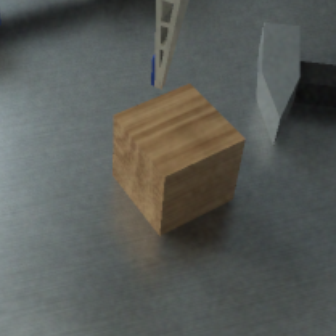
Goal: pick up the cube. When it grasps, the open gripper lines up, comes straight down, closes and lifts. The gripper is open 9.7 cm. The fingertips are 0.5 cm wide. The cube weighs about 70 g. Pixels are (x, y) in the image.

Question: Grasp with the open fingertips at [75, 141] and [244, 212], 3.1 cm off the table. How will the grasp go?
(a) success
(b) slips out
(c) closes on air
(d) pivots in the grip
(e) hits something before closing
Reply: b
